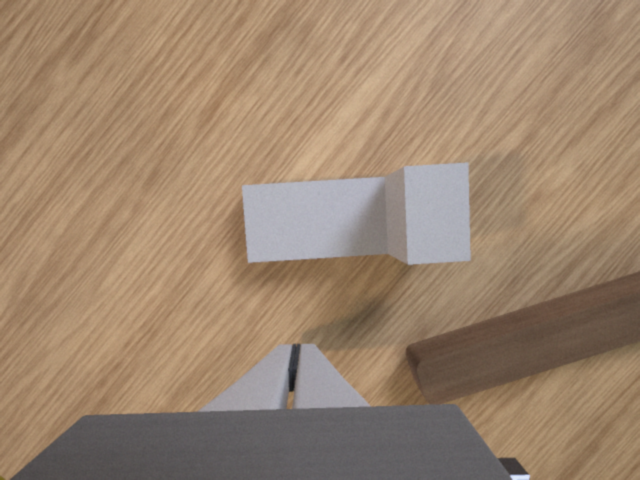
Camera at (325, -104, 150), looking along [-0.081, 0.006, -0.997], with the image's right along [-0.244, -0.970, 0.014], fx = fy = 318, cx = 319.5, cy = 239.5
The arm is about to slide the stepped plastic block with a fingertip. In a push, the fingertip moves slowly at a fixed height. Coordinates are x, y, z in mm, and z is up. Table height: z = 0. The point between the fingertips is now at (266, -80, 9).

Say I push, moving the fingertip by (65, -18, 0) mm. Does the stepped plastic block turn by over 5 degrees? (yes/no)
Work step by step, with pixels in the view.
The push goes from (296, 353) to (299, 203).
In the view, it goes mostly up.
The center of mass is at (366, 216).
The push's line passes left of the center of mass.
Pushing up, left of the center of mass, turns it clockwise.
Answer: yes

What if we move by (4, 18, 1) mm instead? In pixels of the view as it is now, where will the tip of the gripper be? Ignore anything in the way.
(255, 356)
